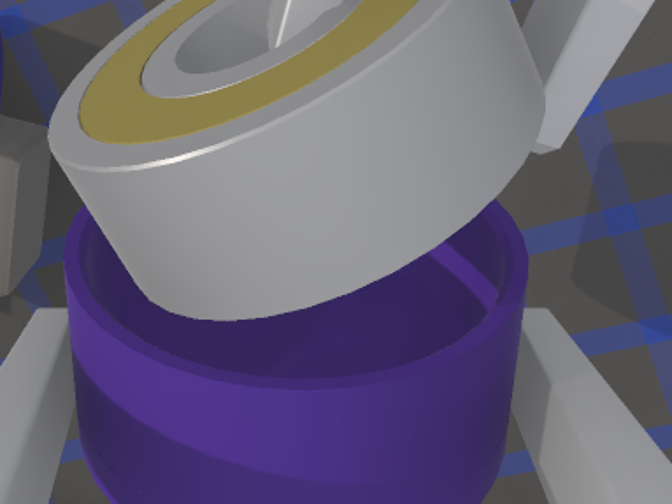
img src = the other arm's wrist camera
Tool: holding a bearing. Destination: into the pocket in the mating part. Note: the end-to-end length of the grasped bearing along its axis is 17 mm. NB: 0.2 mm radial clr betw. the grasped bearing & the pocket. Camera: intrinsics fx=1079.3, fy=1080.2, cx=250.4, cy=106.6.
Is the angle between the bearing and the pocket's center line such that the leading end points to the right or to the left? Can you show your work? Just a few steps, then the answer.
Leading end at (327,162)
10 mm back along its center line: (285,82)
If it were straight, that would be at (330,73)
The difference has a component of 44.3 px to the left
At about 10.14 px/mm, that's 44.3 / 10.14 = 4.4 mm
Its rear end leans asin(4.4 / 10) = 26° that way, so its leading end points to the right
=> Right
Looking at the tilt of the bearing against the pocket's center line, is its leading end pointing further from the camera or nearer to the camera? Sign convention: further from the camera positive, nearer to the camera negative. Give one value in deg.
2
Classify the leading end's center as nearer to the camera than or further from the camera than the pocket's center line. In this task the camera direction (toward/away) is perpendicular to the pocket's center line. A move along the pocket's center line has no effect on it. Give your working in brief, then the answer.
Leading end at (327,162), pocket at (294,236)
Gap along the axis ≈ 11.9 mm
Pushed straight in, it lands at (323,260)
Its miss has a component of 22.5 px nearer to the camera
Scale that way ≈ 5.05 px/mm
Offset = 22.5 / 5.05 = 4.5 mm
=> Nearer
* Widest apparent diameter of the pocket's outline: 419 px
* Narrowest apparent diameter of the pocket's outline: 230 px
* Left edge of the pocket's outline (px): (90,229)
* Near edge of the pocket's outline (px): (287,371)
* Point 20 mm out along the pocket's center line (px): (297,72)
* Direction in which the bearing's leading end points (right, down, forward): [0.44, 0.81, 0.39]
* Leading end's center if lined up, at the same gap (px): (296,141)
